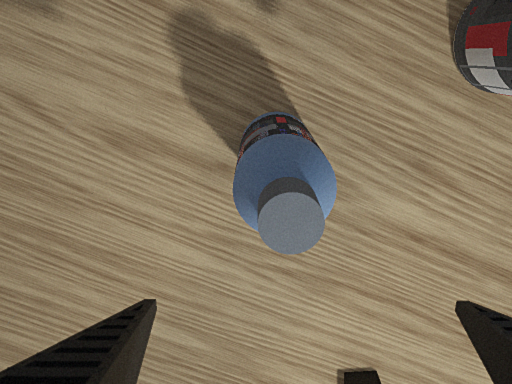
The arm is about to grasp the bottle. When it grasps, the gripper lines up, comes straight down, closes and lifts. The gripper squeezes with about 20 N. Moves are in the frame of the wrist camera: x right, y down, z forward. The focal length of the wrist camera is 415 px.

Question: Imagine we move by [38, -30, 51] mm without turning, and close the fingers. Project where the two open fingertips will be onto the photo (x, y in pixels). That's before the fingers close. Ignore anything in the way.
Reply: [268, 208] and [486, 209]

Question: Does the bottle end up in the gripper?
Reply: No

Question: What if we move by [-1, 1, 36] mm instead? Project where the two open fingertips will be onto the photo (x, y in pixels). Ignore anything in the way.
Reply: [176, 282] and [412, 283]

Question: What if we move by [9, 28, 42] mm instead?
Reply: [200, 342] and [429, 343]

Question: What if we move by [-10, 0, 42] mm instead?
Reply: [156, 278] and [384, 279]
